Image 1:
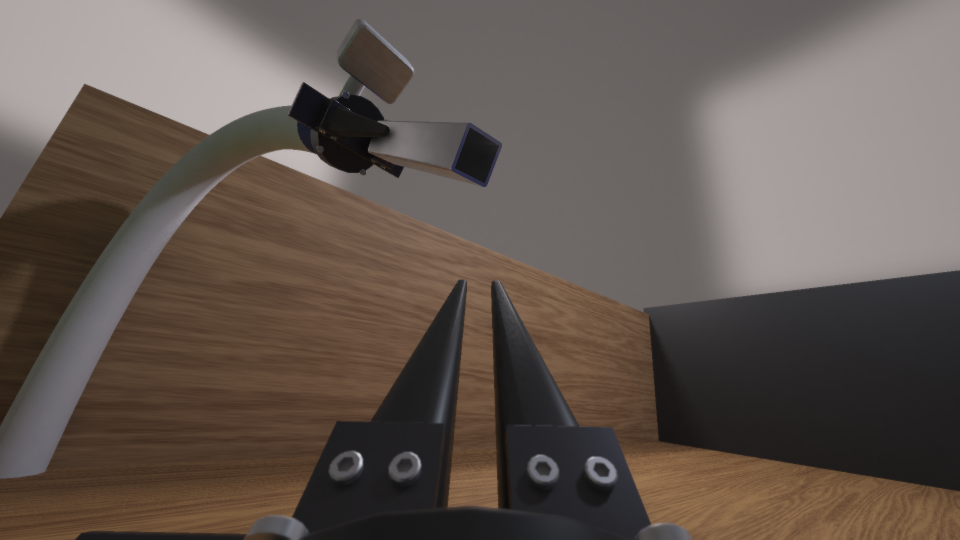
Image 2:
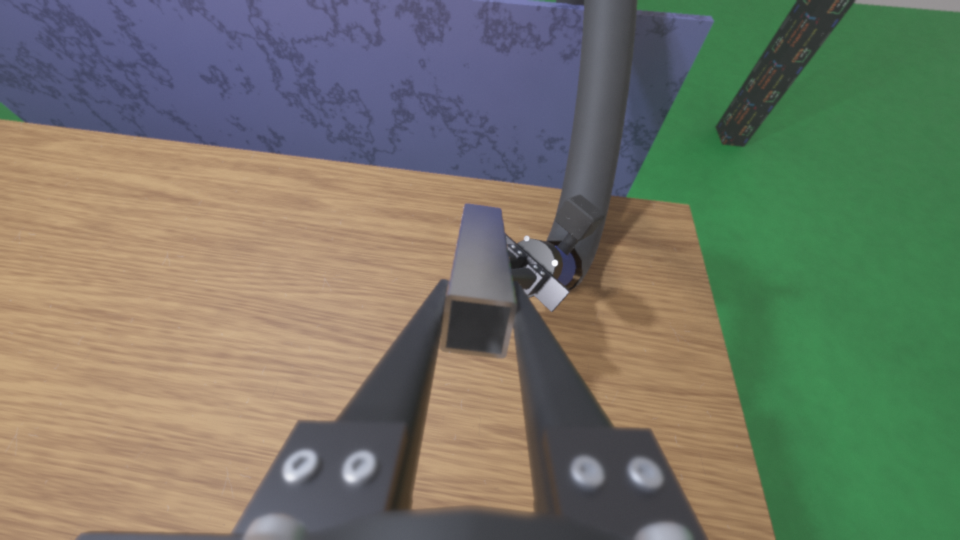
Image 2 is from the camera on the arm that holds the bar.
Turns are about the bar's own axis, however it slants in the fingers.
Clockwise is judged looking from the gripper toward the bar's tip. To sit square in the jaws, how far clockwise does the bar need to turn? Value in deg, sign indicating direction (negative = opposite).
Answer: -6

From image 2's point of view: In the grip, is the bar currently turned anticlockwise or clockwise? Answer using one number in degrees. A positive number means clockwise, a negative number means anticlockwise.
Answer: +6

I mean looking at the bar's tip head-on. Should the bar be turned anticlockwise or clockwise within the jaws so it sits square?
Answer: Clockwise
